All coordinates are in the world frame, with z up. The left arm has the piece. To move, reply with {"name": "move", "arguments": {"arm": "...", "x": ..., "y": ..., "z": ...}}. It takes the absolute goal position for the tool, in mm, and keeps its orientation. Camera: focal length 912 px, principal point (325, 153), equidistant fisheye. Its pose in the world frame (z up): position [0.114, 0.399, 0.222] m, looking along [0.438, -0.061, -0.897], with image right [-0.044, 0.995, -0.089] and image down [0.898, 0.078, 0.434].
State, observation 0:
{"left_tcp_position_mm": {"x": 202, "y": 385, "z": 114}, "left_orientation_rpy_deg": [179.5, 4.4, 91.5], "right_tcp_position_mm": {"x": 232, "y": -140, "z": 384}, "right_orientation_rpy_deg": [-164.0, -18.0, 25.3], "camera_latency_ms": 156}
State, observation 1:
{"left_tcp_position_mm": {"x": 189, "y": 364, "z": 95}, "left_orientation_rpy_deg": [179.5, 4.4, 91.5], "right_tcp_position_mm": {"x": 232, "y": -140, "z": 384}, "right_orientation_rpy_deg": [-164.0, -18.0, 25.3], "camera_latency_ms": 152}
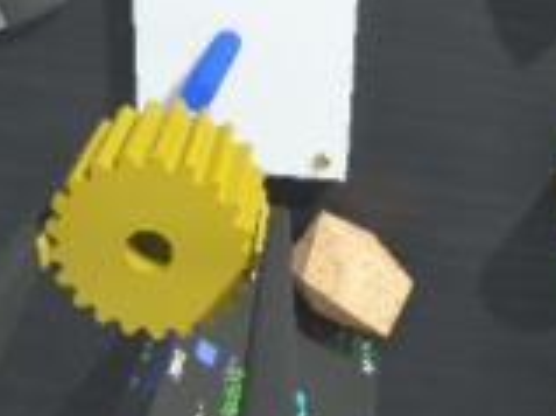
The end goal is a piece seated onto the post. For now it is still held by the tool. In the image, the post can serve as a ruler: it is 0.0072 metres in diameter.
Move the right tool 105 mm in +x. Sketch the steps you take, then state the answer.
Now at {"x": 232, "y": -140, "z": 384}
Move by {"x": 105, "y": 0, "z": 0}
x: 232 + 105 = 337
y: -140 + 0 = -140
z: 384 + 0 = 384
Final answer: {"name": "move", "arguments": {"arm": "right", "x": 337, "y": -140, "z": 384}}
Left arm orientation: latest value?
[179.5, 4.4, 91.5]
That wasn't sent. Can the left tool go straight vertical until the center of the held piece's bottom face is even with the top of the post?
{"name": "move", "arguments": {"arm": "left", "x": 189, "y": 364, "z": 54}}
